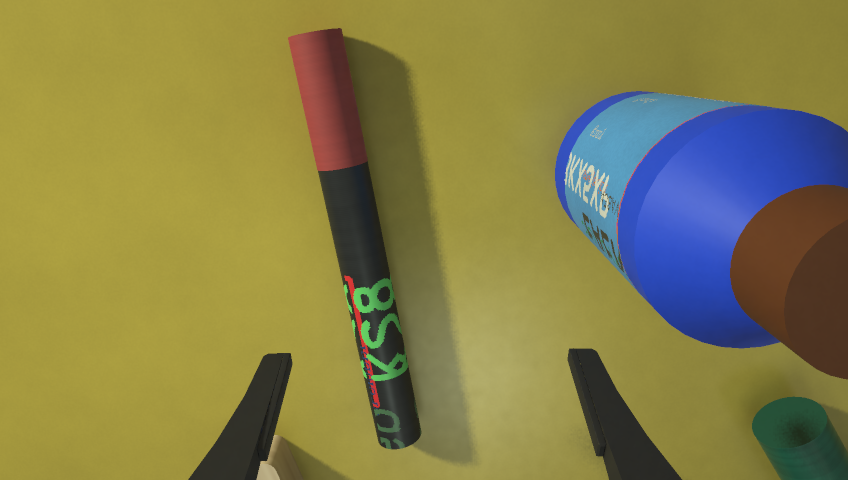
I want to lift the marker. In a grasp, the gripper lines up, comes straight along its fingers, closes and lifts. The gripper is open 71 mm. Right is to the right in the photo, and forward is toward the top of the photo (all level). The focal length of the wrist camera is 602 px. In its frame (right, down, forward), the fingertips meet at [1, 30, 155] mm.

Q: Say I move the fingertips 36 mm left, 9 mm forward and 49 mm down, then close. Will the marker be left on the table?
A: No.

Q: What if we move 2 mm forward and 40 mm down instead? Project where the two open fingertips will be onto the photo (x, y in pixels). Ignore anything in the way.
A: [317, 293] and [539, 289]

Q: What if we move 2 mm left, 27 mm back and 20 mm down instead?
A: [305, 407] and [540, 404]

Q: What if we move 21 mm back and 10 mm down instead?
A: [304, 409] and [554, 405]

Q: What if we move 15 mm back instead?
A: [294, 409] and [562, 405]

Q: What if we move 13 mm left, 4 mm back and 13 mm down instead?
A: [258, 349] and [511, 345]

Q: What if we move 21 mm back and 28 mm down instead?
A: [315, 375] and [542, 371]
